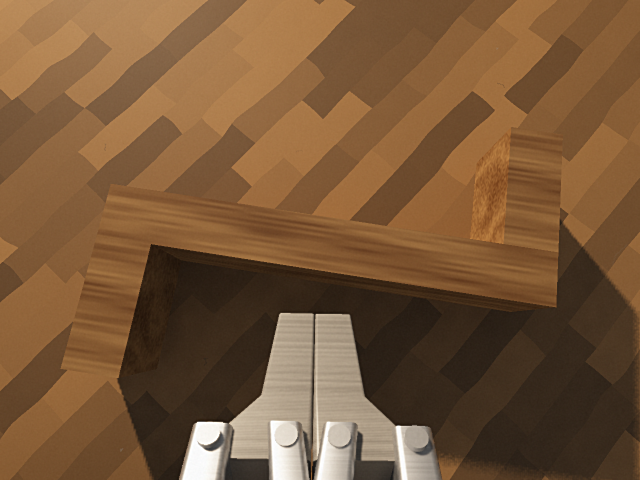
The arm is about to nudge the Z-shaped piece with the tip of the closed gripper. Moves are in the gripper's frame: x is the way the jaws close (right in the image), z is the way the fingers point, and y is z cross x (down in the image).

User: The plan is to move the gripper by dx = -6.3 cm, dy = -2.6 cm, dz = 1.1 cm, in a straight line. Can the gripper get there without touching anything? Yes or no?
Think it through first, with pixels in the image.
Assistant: Path of the gripper's tip: (314, 338) to (75, 233)
Height above the table: 1.5 cm to 2.7 cm
After 3.9 cm, a finger hits the Z-shaped piece at (144, 263).
Answer: No
